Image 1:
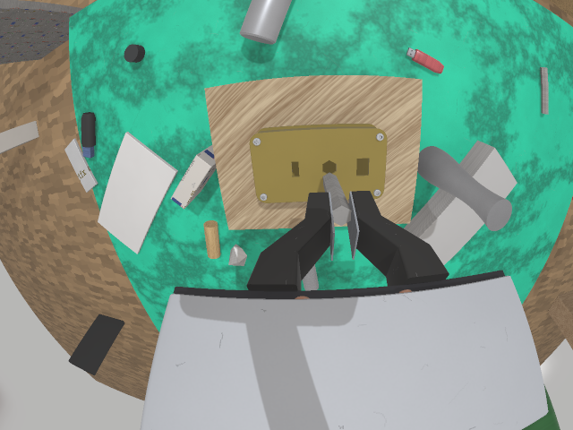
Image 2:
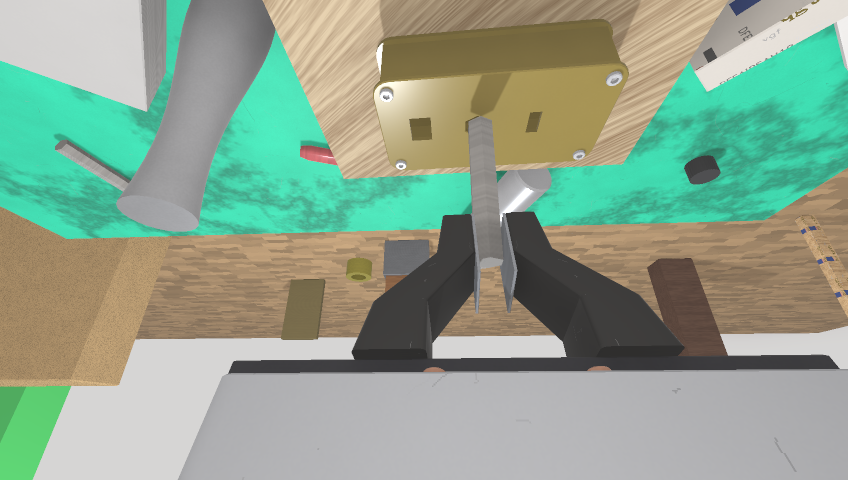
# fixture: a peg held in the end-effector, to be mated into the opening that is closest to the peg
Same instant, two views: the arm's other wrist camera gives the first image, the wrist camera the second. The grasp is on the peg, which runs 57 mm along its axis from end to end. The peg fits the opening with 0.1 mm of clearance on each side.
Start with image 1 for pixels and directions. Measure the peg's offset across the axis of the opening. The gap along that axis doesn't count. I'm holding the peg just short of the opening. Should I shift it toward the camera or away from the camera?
I should shift it toward the camera.

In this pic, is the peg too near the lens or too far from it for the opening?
Too far

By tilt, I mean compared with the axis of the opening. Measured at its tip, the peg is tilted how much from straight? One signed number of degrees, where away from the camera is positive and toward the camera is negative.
+3°

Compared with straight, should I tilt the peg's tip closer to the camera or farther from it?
Closer to the camera.

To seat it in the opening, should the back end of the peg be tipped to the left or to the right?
left

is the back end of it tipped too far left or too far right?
right

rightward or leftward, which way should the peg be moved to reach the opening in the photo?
rightward

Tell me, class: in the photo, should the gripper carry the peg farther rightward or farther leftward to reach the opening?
It should carry it farther rightward.

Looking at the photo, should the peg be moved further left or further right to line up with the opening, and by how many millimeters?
Further right, 1.8 mm
